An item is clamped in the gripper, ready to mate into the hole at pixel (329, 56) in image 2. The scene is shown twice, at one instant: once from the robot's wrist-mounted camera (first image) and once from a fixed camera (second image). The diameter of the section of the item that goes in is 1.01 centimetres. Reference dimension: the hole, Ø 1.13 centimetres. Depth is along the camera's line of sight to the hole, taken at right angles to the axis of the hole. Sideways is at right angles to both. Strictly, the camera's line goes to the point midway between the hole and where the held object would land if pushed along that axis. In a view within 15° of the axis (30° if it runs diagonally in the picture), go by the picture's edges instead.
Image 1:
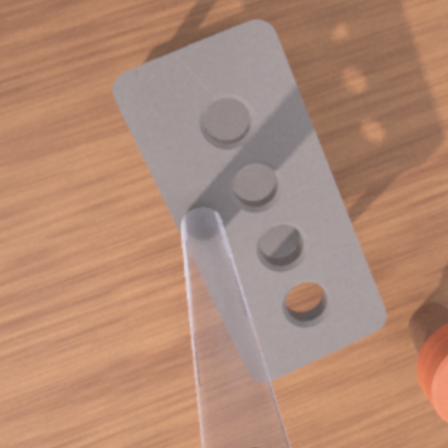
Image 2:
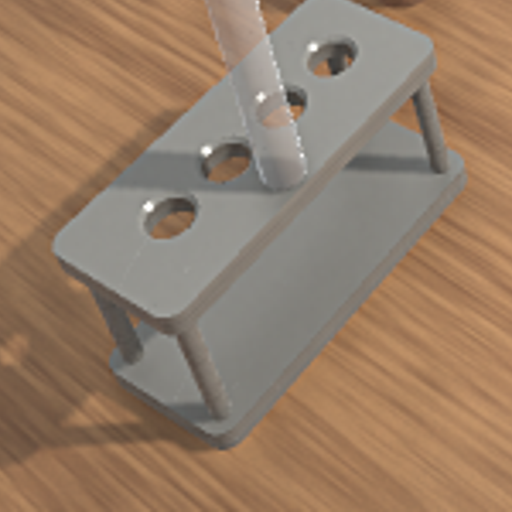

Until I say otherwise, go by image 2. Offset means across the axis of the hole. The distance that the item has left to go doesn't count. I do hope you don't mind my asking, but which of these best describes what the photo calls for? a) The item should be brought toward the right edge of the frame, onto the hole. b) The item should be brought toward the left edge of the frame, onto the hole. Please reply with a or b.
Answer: a
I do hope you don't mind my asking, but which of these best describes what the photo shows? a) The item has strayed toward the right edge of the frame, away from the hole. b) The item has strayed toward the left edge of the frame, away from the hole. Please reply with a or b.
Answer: b
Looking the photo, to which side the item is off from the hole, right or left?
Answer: Left
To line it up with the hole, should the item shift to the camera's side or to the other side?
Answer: the other side
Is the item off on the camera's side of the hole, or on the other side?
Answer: the camera's side
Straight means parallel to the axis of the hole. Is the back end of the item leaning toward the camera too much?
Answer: No
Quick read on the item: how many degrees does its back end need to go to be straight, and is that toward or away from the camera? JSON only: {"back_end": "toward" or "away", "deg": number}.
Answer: {"back_end": "toward", "deg": 4}
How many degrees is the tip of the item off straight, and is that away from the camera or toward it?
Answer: 4°, toward the camera
